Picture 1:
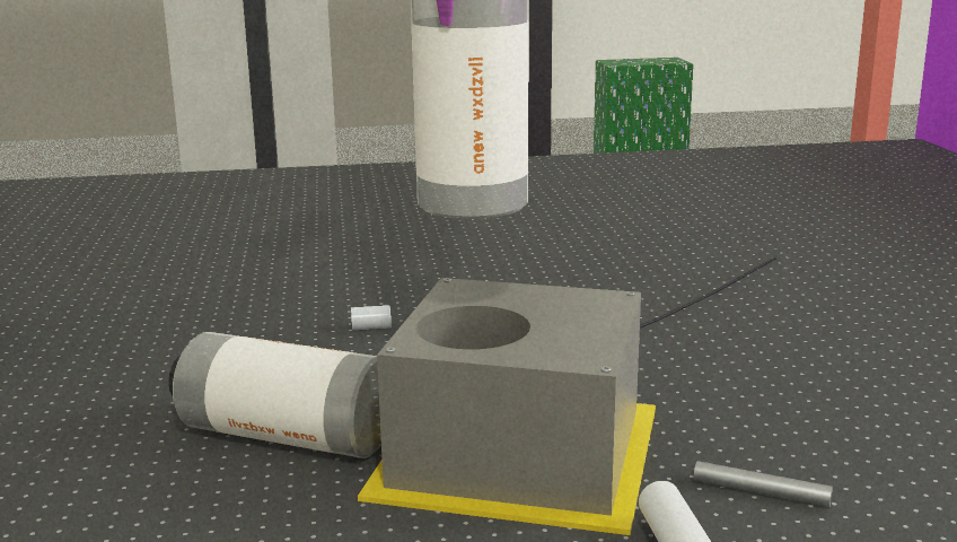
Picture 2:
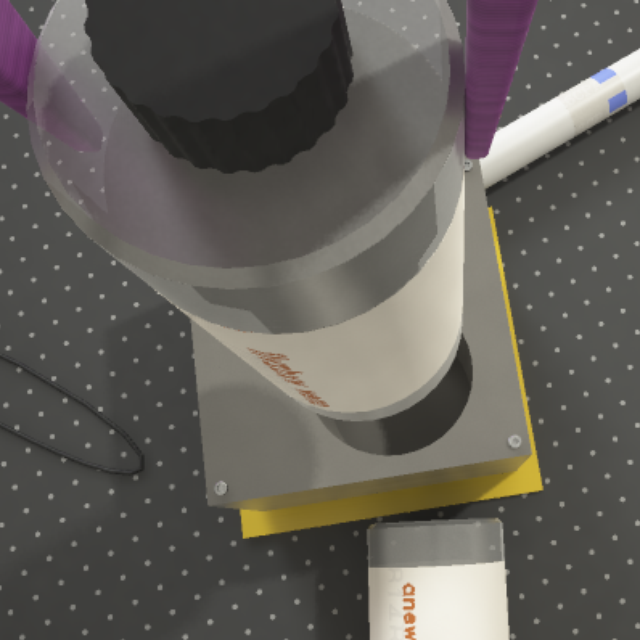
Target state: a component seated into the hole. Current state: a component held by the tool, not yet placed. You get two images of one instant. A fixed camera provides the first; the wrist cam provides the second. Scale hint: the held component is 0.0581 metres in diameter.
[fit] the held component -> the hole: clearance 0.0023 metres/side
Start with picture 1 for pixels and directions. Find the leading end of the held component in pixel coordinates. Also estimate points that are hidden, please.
(472, 204)

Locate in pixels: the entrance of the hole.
(473, 326)

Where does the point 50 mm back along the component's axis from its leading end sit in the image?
(471, 109)

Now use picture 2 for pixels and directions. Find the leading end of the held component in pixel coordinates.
(360, 321)

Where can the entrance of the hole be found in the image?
(389, 372)

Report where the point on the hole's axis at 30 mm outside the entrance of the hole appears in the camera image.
(381, 353)

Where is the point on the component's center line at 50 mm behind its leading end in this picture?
(330, 258)

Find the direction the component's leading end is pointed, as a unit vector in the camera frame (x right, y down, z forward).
[0.01, 0.19, 0.98]

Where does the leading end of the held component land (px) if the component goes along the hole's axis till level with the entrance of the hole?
(384, 372)

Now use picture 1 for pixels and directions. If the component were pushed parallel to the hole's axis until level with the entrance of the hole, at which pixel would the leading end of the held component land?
(474, 325)

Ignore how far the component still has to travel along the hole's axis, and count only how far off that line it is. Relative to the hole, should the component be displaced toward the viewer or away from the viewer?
Toward the viewer

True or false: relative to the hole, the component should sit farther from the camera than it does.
False

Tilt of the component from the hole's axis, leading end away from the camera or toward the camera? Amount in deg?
away, 0.1°
